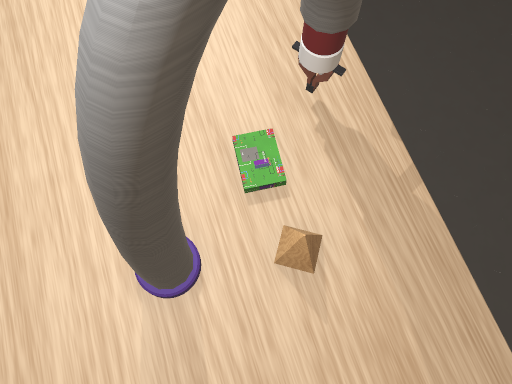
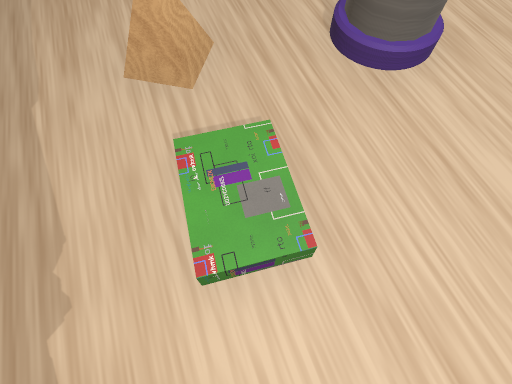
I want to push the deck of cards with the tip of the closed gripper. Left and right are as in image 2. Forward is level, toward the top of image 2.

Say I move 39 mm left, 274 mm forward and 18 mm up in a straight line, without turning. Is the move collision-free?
Yes
